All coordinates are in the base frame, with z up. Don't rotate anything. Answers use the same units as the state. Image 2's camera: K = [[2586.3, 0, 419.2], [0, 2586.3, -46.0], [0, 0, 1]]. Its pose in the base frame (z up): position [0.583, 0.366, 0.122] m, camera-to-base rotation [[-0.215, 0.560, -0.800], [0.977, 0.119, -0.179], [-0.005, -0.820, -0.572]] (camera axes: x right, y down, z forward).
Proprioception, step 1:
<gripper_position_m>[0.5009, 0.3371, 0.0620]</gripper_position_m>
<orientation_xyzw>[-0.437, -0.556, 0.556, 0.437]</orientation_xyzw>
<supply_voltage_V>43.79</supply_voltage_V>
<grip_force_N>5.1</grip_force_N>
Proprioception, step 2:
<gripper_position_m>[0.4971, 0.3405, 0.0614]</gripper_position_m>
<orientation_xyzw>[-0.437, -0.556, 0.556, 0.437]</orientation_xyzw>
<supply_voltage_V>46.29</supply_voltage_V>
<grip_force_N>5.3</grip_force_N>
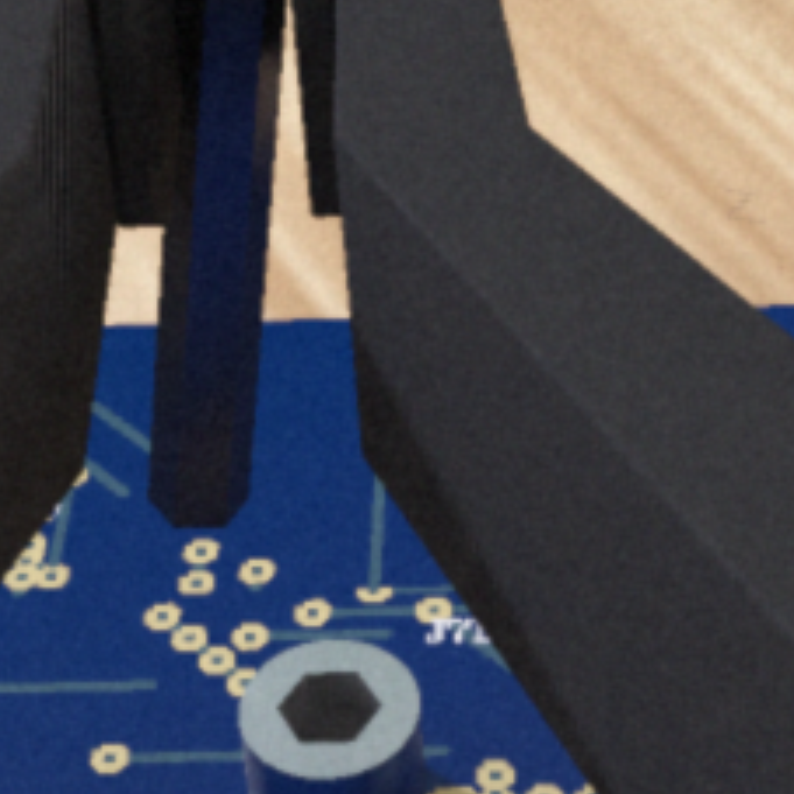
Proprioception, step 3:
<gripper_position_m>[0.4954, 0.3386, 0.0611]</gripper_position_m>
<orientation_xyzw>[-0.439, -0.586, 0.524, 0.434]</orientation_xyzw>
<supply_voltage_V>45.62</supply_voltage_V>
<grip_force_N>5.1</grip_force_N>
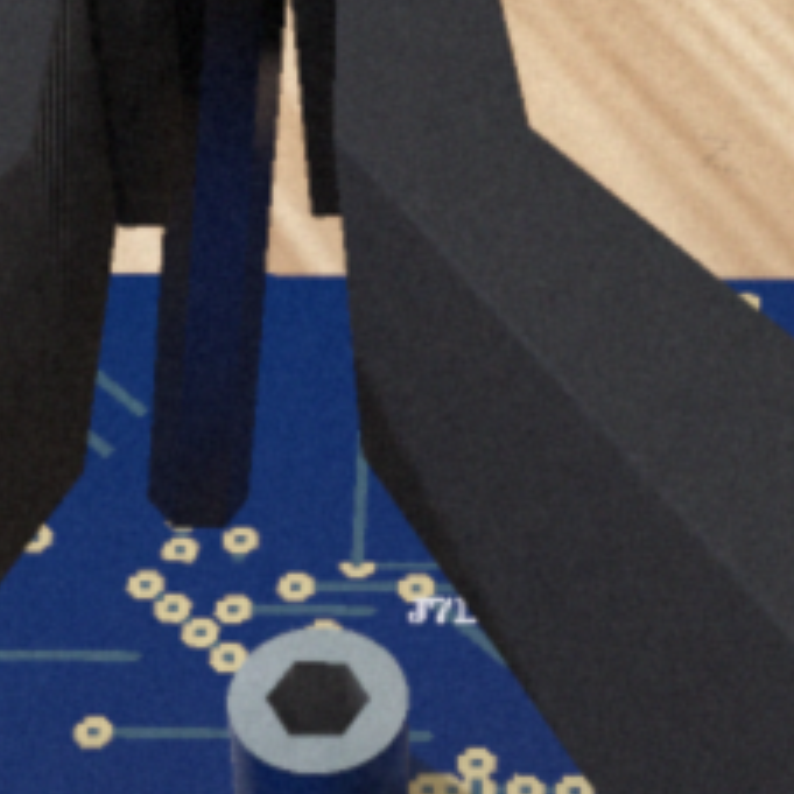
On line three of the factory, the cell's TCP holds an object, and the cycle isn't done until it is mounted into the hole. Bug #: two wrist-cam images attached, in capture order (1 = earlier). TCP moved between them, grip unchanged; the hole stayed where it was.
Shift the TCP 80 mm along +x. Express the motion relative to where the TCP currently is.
[0.0800, 0.0000, 0.0000]

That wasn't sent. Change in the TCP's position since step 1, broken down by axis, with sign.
[-0.0055, 0.0015, -0.0009]
